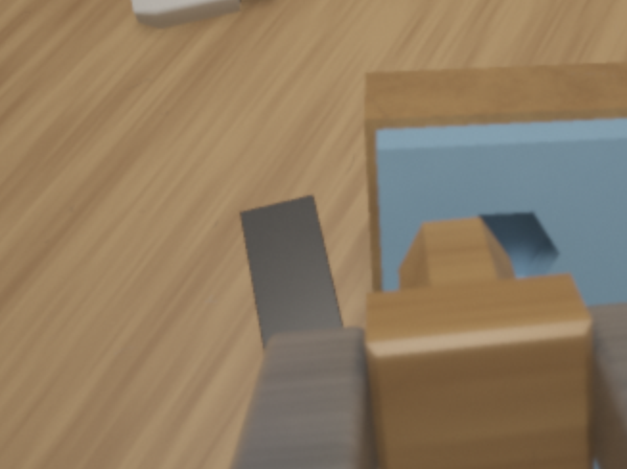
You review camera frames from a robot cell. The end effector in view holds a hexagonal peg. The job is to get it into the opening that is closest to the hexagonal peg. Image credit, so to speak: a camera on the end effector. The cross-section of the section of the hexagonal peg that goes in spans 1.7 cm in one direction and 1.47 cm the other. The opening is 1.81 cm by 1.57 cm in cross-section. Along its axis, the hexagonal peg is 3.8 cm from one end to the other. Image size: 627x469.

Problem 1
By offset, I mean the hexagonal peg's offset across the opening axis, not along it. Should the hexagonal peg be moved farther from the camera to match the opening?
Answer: Yes

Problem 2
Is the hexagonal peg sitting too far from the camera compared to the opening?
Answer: No

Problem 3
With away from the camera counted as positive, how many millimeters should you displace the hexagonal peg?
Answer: 7.1 mm

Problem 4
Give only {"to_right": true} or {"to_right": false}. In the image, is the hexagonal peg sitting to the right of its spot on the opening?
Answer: {"to_right": false}

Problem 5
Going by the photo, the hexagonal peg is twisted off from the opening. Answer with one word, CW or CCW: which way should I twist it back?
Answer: CW

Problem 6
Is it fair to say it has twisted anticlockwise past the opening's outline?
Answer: Yes

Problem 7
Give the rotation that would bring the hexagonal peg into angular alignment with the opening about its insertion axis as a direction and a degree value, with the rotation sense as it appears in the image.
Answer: clockwise 3 deg
